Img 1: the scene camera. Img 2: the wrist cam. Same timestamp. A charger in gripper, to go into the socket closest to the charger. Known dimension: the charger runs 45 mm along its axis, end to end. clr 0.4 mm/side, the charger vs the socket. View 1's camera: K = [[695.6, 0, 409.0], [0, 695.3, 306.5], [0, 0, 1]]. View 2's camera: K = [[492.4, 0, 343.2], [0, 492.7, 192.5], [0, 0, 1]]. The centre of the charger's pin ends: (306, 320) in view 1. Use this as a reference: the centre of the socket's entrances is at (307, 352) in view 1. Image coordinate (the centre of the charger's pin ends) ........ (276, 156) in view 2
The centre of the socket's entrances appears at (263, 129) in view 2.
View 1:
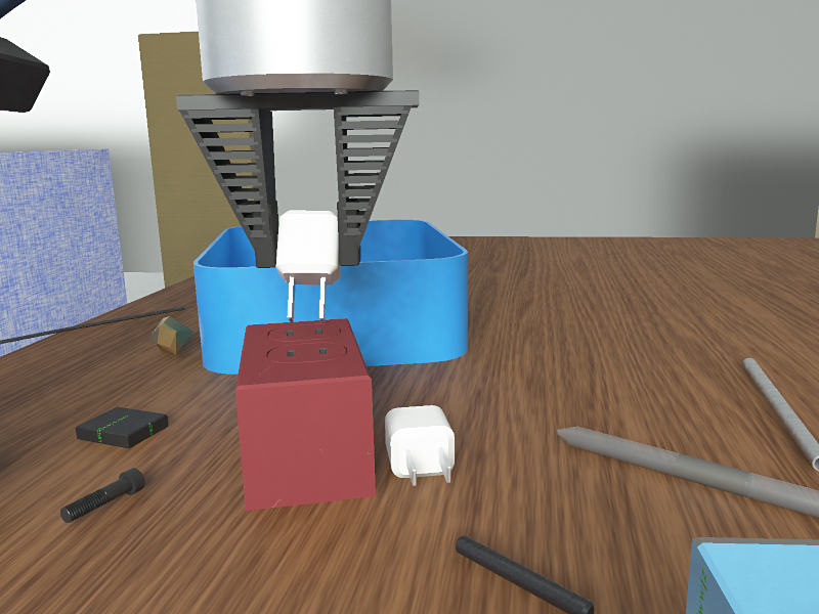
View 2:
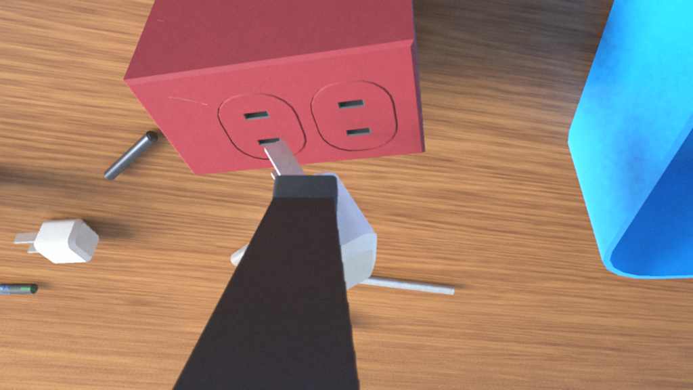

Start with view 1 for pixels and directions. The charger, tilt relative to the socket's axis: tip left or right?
left
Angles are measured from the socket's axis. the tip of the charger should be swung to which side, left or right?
right
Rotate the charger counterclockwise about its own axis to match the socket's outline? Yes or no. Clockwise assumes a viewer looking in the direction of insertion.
yes
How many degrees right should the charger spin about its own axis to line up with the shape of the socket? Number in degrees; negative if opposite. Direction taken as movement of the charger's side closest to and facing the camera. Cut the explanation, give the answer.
9
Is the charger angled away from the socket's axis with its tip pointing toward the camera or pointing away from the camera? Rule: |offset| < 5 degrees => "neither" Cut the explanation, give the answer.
toward
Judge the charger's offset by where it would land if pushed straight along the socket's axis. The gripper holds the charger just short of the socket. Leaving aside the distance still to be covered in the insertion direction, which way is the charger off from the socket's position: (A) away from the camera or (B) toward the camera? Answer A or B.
A
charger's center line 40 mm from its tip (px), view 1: (311, 228)
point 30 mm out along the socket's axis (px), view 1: (302, 278)
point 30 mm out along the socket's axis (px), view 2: (250, 208)
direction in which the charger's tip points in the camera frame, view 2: [-0.48, -0.74, 0.47]
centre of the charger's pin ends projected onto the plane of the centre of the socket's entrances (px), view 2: (280, 128)
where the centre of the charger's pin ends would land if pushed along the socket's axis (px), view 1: (307, 348)
